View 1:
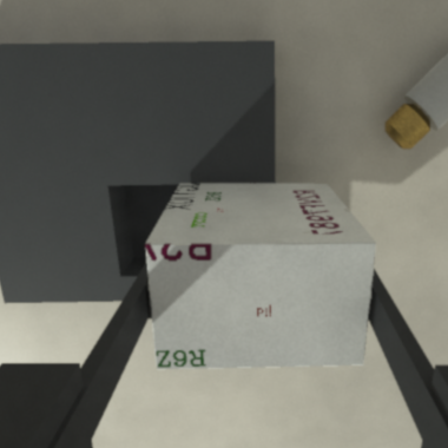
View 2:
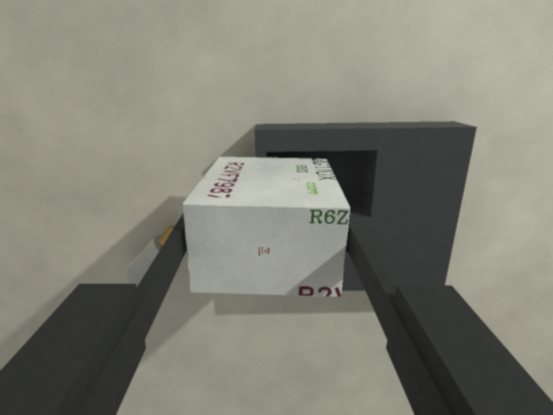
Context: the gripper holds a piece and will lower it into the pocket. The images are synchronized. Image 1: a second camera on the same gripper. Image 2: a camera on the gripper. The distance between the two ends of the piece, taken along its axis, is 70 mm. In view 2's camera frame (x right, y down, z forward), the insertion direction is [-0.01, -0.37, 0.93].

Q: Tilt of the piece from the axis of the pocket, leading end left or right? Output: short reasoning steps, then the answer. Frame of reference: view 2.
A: Leading end at x=272, y=189
50 mm back along its center line: x=268, y=228
If it were straight, that would be at x=273, y=228
The difference has a component of 5.1 px left
At about 2.44 px/mm, that's 5.1 / 2.44 = 2.1 mm
Its rear end leans asin(2.1 / 50) = 2° that way, so its leading end points right
So: right

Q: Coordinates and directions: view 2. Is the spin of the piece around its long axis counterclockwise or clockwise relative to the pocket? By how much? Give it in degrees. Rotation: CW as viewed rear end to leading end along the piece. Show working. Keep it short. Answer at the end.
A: Across its leading end, its midline runs from x=220, y=188 to x=324, y=191
Matched to the pocket, that would run from x=221, y=190 to x=324, y=189
So it's rolled about 1° clockwise
So: 1° clockwise

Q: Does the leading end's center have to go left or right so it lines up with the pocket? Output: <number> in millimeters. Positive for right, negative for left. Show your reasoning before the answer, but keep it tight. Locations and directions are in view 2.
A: Leading end at x=272, y=189, pocket at x=320, y=185
Gap along the axis ≈ 1.4 mm
Pushed straight in, it lands at x=272, y=189
Its miss has a component of 47.8 px left
Scale that way ≈ 1.83 px/mm
Offset = 47.8 / 1.83 = 26.1 mm
So: 26.1

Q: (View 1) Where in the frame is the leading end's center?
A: x=253, y=227

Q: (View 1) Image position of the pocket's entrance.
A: x=187, y=231

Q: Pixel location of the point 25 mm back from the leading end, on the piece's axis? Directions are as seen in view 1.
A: x=256, y=249

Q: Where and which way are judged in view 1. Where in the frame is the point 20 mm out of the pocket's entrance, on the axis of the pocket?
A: x=179, y=248

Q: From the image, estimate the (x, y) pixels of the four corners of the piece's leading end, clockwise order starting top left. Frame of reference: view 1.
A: x=180, y=183, x=326, y=183, x=321, y=268, x=184, y=269

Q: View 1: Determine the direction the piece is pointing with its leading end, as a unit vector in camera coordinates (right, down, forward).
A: [-0.06, -0.36, 0.93]

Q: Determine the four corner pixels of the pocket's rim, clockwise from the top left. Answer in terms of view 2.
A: x=266, y=151, x=377, y=150, x=370, y=216, x=267, y=218

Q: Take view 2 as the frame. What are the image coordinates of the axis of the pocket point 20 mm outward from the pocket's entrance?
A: x=326, y=197

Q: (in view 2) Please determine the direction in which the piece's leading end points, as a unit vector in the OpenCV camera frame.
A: [0.03, -0.37, 0.93]

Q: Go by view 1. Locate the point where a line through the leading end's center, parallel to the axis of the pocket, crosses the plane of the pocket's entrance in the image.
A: x=253, y=226

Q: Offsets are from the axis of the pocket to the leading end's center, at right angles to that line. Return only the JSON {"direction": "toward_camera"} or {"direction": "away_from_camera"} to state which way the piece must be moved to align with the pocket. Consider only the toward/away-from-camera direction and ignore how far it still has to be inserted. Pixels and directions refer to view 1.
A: {"direction": "away_from_camera"}

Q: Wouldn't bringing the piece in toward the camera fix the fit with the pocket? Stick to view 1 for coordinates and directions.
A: No
